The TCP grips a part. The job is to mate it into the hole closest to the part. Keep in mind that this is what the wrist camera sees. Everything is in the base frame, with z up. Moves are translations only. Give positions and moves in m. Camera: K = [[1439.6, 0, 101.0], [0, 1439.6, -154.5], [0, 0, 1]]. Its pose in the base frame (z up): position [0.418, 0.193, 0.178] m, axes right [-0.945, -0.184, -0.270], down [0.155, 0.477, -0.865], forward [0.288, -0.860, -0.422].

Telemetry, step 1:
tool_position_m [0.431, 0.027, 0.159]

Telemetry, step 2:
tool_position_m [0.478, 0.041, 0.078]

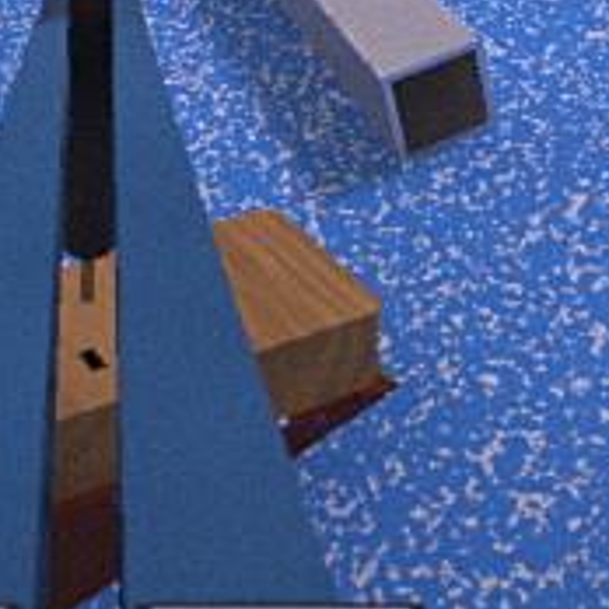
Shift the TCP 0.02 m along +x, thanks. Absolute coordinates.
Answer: [0.498, 0.041, 0.078]
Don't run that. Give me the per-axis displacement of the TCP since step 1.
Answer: [0.047, 0.014, -0.081]
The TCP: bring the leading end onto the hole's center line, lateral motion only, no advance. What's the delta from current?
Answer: [0.000, -0.002, 0.000]
